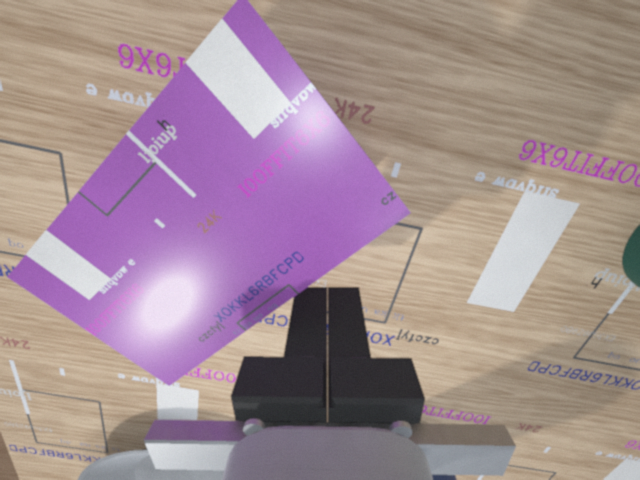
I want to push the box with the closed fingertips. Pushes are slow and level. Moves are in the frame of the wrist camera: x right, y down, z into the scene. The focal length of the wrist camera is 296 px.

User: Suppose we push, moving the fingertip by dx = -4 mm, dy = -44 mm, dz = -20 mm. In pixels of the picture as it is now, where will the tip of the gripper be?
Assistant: [317, 197]

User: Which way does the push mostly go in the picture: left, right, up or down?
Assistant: up

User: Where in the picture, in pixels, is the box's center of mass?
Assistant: [228, 210]

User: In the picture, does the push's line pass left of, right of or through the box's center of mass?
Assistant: Right of it

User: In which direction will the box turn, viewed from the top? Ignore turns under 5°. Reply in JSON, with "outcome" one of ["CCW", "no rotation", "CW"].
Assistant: {"outcome": "CCW"}

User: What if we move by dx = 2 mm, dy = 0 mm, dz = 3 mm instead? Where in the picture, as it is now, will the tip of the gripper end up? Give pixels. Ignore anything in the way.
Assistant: [330, 305]
